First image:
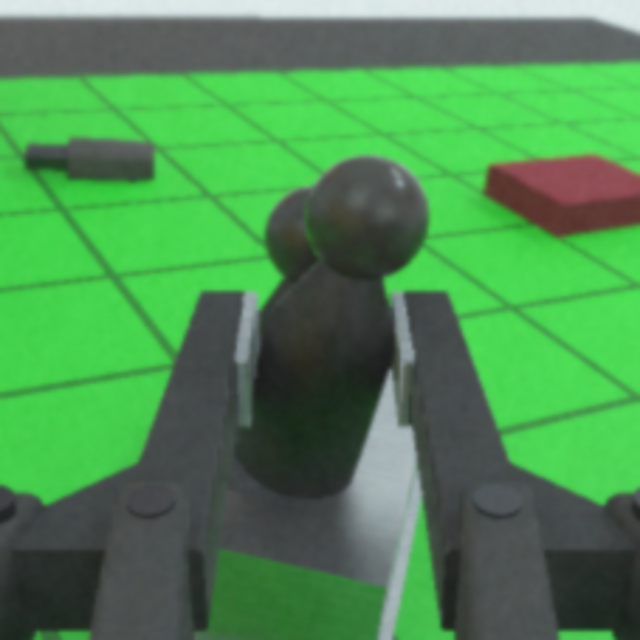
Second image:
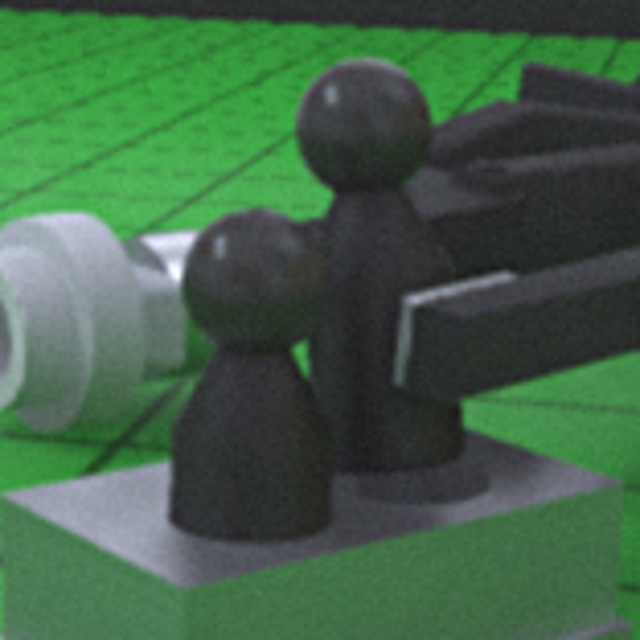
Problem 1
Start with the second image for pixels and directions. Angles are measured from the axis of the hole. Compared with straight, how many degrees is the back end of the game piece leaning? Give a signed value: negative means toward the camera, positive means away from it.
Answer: +5°
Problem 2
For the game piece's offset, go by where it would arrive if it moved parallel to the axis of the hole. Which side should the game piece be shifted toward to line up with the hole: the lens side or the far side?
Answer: the lens side
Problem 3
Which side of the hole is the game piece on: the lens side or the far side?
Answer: the far side
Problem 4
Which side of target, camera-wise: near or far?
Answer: Far.
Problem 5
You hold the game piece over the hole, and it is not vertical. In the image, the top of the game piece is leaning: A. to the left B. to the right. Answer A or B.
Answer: A
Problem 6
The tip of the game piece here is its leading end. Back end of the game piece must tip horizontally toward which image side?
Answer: Right
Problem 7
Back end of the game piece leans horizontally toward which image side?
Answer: Left
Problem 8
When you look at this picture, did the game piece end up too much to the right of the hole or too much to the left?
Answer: left
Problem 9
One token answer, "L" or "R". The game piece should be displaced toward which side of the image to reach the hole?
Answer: R
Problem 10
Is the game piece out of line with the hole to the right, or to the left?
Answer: left
